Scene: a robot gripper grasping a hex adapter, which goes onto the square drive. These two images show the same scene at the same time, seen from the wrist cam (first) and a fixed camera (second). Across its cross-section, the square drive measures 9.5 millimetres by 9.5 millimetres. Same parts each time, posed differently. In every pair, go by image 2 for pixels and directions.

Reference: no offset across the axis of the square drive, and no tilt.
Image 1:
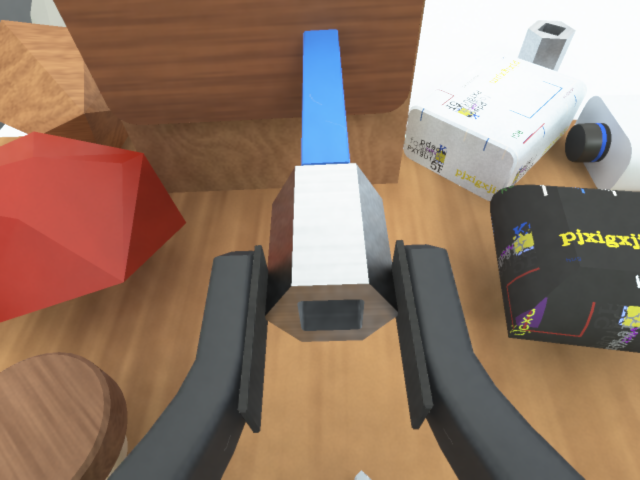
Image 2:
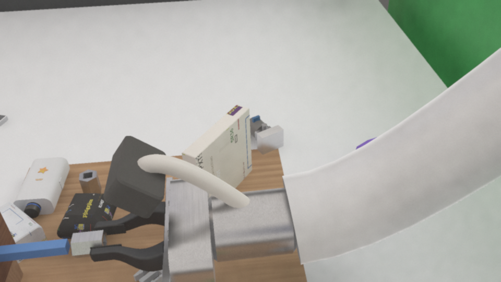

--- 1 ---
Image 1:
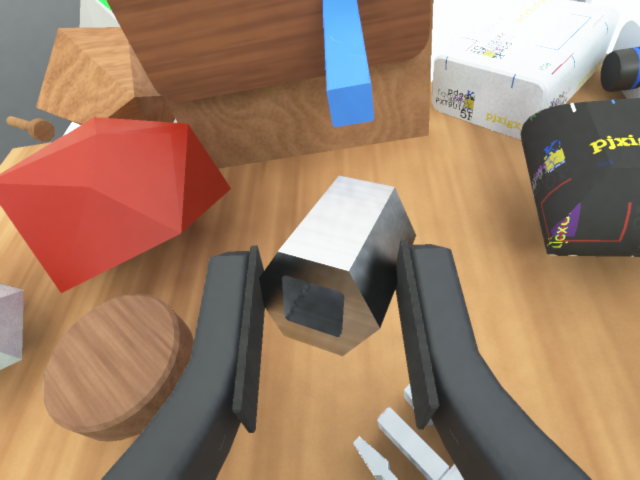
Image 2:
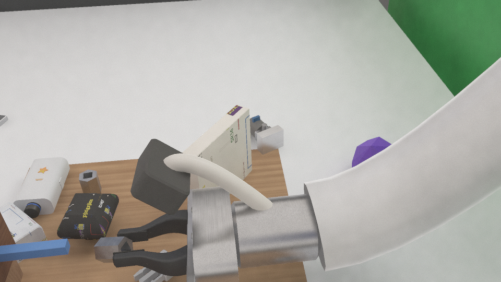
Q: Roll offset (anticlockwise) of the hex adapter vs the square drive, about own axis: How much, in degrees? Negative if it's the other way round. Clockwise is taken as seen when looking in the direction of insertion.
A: -8
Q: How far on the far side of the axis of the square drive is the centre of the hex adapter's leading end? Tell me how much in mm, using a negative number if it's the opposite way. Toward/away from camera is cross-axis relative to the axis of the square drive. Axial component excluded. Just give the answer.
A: 6
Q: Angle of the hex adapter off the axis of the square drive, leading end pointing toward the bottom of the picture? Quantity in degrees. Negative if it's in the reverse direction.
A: -3
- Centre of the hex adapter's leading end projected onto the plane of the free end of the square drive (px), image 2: (70, 253)
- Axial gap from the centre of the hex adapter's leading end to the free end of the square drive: 26 mm

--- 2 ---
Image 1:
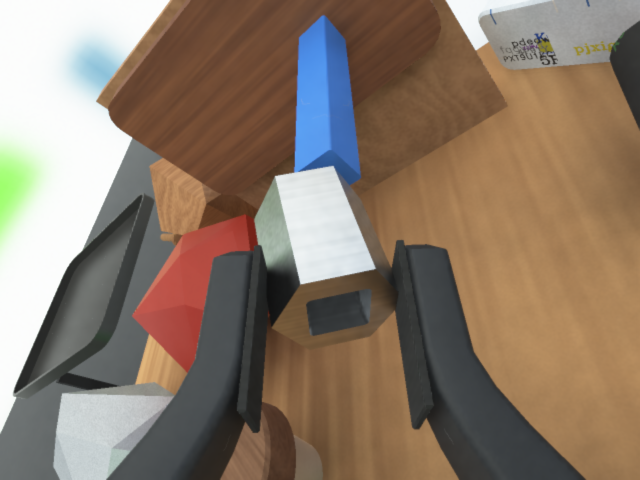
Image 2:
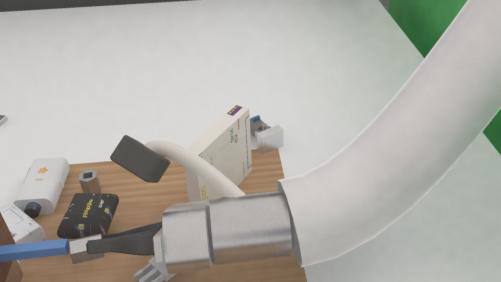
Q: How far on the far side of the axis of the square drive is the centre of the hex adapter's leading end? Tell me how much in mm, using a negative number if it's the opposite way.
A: -3
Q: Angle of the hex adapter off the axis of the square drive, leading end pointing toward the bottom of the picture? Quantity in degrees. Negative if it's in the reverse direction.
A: 7
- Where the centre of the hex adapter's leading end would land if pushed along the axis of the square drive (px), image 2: (66, 252)
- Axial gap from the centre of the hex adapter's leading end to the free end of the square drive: 4 mm
